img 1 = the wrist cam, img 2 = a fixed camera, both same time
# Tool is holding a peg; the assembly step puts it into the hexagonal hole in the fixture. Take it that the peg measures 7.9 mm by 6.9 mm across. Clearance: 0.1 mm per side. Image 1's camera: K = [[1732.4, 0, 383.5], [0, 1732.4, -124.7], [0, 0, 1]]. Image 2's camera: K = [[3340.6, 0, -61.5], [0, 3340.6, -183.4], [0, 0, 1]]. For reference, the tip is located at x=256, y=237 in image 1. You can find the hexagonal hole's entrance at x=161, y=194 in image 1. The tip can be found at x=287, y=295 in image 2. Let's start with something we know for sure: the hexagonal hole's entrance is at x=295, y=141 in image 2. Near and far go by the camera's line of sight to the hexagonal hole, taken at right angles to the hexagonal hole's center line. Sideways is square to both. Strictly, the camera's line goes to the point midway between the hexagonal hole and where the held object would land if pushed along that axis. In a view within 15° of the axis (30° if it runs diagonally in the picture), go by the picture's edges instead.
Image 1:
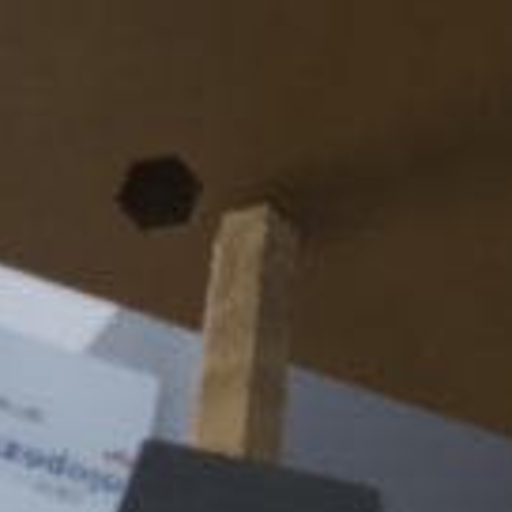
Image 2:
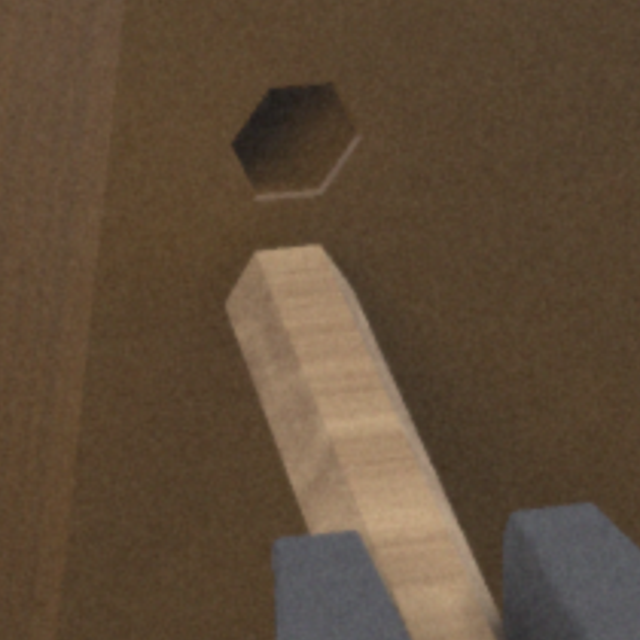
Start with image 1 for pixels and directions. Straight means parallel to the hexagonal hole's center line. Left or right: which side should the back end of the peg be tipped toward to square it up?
Right
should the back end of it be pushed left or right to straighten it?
right
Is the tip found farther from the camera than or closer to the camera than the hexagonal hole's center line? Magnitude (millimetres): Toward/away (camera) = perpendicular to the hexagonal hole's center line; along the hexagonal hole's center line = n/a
Farther, 4 mm
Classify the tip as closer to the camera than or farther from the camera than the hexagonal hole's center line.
Farther
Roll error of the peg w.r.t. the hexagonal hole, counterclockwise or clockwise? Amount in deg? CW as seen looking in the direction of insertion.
Counterclockwise, 8°
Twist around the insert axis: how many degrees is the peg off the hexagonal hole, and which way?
8°, counterclockwise
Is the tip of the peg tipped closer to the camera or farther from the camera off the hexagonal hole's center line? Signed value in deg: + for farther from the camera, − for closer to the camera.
-10
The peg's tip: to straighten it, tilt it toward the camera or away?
Away, by 10°.
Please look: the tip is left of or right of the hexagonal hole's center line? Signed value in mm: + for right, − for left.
9
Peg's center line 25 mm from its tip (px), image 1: x=235, y=428
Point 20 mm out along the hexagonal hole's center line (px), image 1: x=154, y=299
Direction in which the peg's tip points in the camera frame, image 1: [0.00, -0.42, 0.91]
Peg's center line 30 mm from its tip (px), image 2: x=404, y=577
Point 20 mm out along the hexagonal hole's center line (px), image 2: x=439, y=308
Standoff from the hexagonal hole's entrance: 2 mm
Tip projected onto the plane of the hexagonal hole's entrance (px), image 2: x=276, y=280
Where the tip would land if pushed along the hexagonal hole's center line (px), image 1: x=256, y=228
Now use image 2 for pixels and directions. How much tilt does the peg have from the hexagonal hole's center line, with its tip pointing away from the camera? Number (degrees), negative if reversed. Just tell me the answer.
8
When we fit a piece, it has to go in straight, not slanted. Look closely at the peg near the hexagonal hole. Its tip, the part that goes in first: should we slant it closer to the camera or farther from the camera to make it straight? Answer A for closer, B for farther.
A
